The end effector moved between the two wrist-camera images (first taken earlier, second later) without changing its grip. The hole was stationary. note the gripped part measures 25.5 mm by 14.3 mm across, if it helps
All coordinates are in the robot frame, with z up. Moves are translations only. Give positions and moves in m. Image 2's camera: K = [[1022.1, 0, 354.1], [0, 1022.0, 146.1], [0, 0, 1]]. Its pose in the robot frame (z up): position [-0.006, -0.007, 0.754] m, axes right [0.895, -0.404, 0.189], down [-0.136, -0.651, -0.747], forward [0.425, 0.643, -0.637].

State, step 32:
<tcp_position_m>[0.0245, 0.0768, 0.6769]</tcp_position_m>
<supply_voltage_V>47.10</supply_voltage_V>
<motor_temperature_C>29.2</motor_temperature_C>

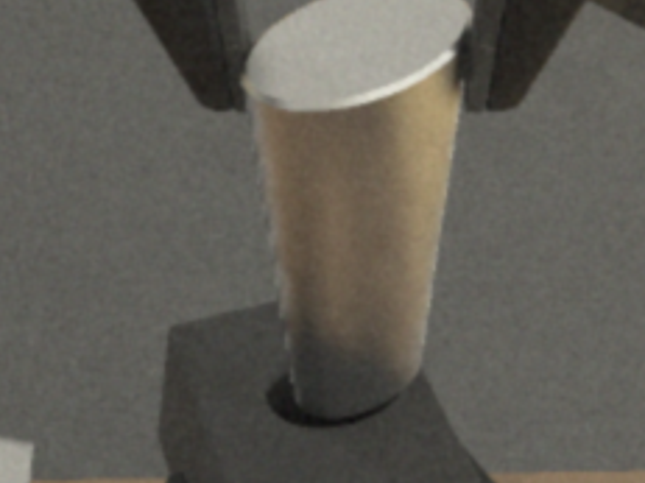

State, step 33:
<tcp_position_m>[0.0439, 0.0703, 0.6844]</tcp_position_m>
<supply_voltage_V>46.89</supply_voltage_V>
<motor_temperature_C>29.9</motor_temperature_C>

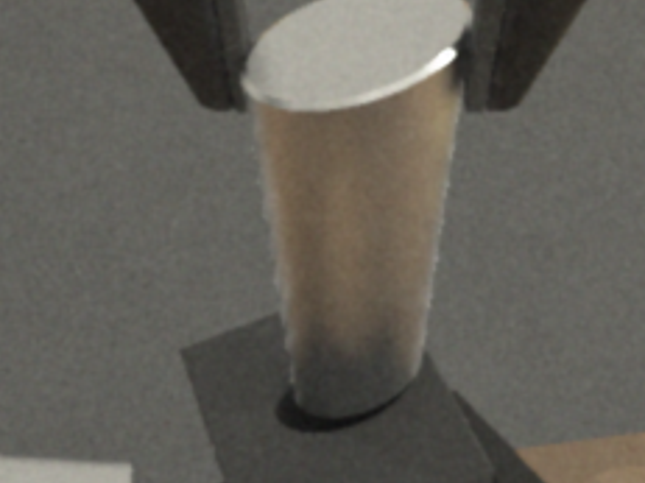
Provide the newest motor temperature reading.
29.9 C

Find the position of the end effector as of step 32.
[0.0245, 0.0768, 0.6769]

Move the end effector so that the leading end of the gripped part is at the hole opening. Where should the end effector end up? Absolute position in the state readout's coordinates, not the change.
[0.0427, 0.0723, 0.6787]
